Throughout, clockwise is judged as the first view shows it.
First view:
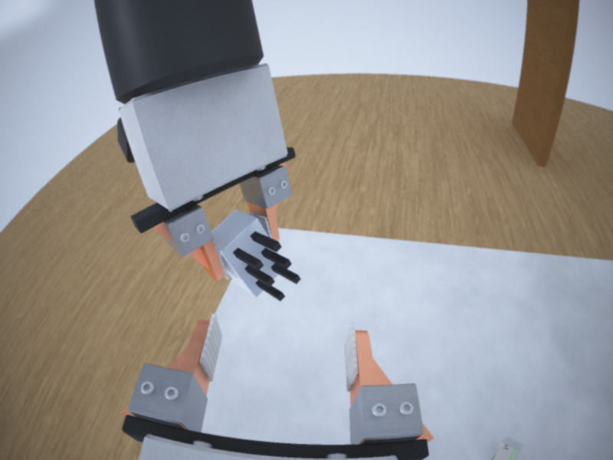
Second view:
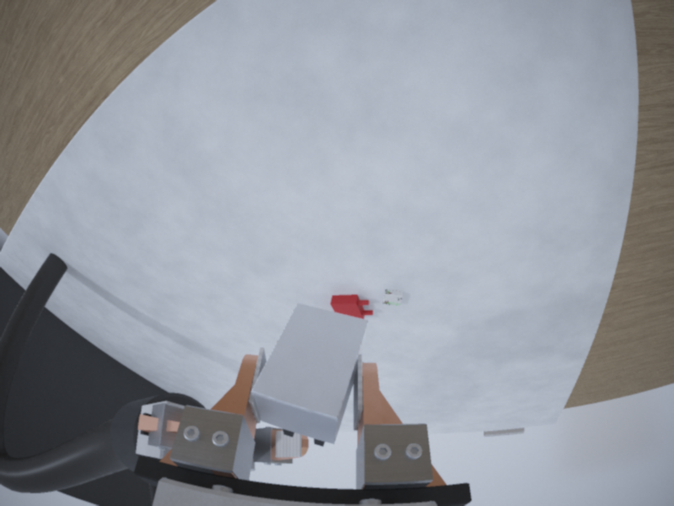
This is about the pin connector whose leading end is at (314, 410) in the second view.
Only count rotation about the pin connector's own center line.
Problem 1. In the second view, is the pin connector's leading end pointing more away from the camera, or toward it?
Away
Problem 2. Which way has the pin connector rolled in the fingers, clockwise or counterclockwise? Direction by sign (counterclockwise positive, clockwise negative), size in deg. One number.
14
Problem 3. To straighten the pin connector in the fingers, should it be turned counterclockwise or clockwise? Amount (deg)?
Clockwise, 14 degrees
